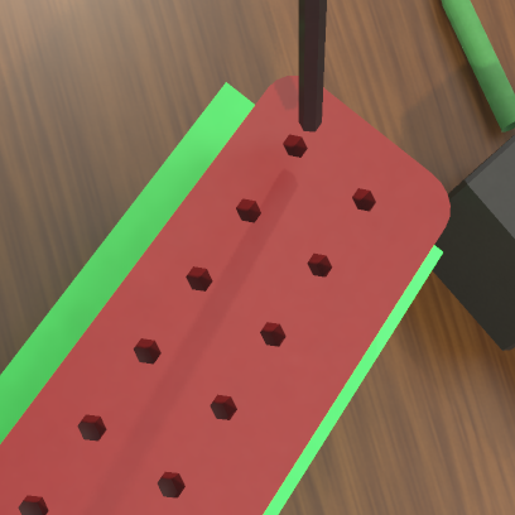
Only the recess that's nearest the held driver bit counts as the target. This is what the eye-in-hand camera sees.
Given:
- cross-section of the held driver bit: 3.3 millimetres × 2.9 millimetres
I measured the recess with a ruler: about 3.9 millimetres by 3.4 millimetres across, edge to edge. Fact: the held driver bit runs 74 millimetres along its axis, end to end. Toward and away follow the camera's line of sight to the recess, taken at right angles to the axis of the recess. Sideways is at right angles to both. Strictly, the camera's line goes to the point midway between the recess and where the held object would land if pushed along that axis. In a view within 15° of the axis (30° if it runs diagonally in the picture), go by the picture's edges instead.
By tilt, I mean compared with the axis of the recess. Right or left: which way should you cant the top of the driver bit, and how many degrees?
Right, 15 degrees

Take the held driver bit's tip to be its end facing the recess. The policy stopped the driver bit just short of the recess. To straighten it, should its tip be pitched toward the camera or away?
Its tip should be pitched toward the camera.
